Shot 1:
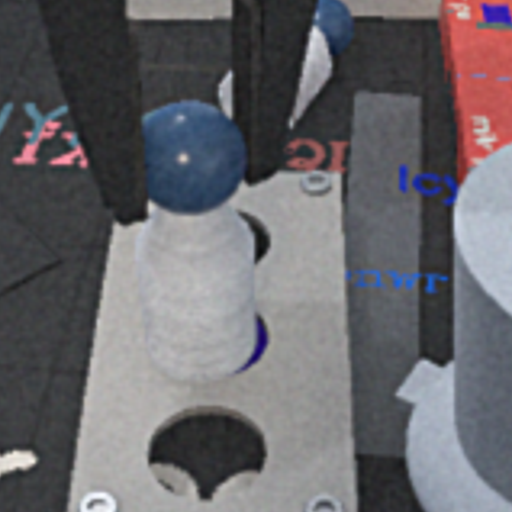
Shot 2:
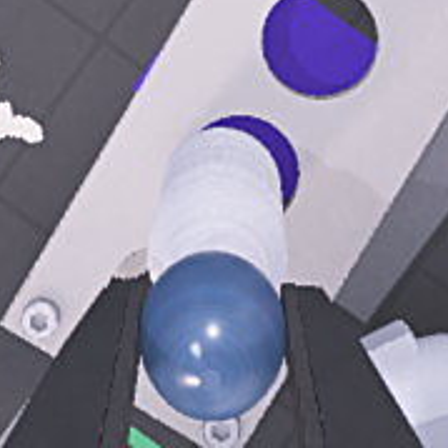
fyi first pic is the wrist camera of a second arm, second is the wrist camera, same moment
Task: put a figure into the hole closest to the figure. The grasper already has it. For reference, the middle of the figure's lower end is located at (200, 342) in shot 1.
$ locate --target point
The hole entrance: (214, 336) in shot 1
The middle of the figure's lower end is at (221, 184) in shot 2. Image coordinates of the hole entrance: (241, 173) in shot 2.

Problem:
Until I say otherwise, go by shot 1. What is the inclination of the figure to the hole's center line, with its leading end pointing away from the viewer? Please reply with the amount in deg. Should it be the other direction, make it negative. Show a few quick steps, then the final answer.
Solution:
Leading end at (200, 342)
50 mm back along its center line: (186, 117)
If it were straight, that would be at (186, 117)
The difference has a component of 0.0 px toward the viewer
At about 3.73 px/mm, that's 0.0 / 3.73 = 0.0 mm
Its back end leans asin(0.0 / 50) = 0° that way
So: 0
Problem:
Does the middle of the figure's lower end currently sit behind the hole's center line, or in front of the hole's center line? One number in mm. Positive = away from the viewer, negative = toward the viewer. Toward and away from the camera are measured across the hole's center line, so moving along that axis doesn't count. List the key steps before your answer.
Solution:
Shot 1: leading end at (200, 342), hole at (214, 336)
Shot 2: leading end at (221, 184), hole at (241, 173)
Let g be the gap along the axis, d the offset away from shot 1's camera, and s the offset to the right in shot 1
s ≈ -2.5 mm
In shot 1 it looks -0.9 mm out along the axis: 0.69 g + 0.72 d + 0.01 s = -0.9
In shot 2 it looks 1.9 mm out along the axis: 0.39 g - 0.84 d + 0.39 s = 1.9
Solving: g = 1.6 mm, d = -2.7 mm
So: -2.7
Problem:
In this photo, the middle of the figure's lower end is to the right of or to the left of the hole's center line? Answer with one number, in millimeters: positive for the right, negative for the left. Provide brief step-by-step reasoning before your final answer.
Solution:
Leading end at (200, 342), hole at (214, 336)
Gap along the axis ≈ 1.6 mm
Pushed straight in, it lands at (201, 348)
Its miss has a component of 13.4 px to the left
Scale that way ≈ 5.4 px/mm
Offset = 13.4 / 5.4 = 2.5 mm
So: -2.5
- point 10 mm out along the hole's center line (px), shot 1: (211, 298)
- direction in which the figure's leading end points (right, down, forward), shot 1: [-0.03, 0.68, 0.74]
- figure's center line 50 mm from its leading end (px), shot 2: (210, 374)
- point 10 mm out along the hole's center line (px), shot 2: (240, 198)
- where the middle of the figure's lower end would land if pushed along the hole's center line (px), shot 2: (221, 180)
